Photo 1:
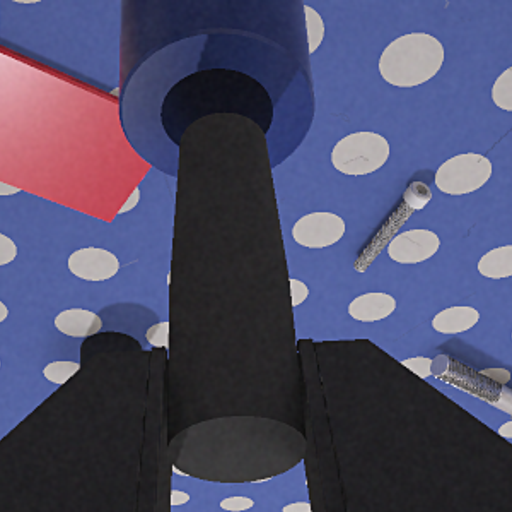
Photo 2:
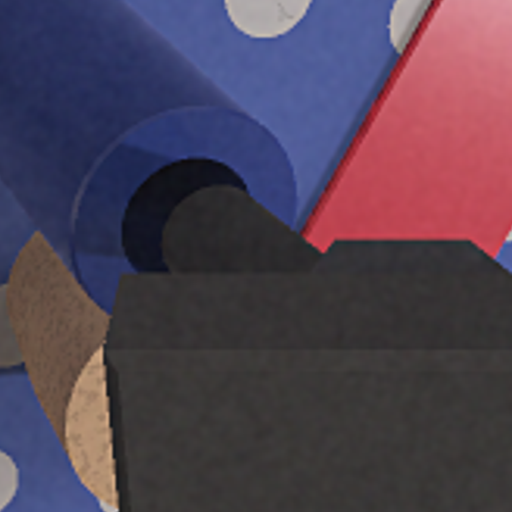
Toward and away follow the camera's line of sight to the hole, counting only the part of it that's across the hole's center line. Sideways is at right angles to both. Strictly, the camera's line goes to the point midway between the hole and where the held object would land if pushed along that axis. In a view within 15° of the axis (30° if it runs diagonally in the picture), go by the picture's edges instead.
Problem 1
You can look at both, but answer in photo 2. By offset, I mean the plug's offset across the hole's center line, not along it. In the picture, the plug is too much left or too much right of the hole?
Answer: Too much right
